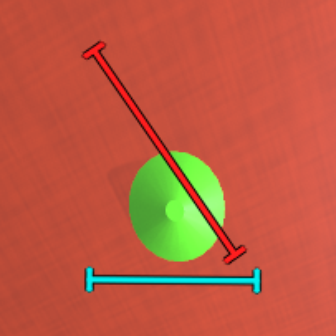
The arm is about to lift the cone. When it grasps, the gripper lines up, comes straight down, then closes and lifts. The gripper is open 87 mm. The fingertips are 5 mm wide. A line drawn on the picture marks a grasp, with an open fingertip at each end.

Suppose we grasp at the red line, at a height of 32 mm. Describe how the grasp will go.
The fingers miss it, and close on air.
